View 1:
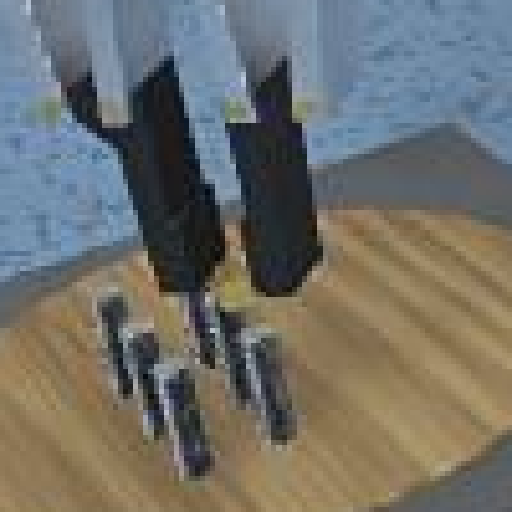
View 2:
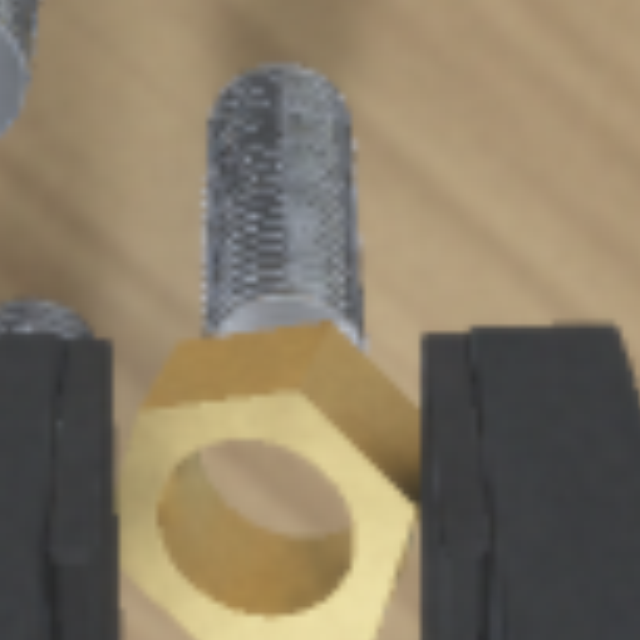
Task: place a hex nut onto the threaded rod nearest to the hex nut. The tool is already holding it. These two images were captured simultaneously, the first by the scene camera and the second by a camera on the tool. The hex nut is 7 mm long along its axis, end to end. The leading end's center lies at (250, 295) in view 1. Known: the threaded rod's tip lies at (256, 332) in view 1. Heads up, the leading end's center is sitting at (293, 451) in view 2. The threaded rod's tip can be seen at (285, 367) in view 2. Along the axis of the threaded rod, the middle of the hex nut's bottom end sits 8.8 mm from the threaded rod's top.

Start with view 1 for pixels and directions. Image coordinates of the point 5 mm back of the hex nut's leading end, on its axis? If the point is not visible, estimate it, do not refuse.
(240, 275)

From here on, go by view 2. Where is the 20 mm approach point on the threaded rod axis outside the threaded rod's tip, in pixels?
(290, 600)

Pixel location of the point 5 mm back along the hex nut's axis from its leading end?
(266, 507)

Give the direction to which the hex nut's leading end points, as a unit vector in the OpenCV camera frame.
[0.22, -0.39, 0.89]

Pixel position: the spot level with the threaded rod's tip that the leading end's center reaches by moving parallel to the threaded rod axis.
(290, 356)

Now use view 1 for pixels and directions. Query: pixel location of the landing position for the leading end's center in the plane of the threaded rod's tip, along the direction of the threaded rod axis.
(258, 330)

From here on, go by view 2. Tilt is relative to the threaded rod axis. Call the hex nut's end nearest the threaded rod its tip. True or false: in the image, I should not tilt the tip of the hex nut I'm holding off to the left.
False

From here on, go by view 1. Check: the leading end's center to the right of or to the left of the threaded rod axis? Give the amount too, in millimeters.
Right, 1 mm
